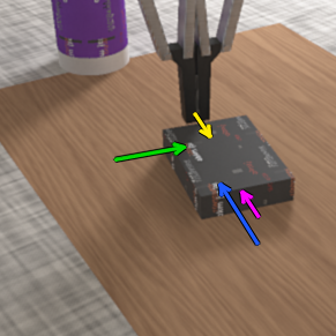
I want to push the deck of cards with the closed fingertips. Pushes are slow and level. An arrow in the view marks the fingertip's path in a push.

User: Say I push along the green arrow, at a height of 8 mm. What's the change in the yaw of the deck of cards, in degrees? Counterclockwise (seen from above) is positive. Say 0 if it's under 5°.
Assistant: -16
